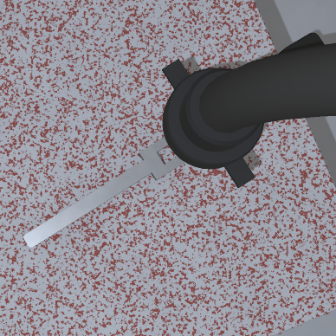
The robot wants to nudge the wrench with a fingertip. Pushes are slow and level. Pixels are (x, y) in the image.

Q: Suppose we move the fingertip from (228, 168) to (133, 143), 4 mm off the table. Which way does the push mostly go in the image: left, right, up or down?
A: left

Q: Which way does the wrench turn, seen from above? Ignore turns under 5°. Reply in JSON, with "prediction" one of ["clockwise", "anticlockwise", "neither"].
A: {"prediction": "anticlockwise"}
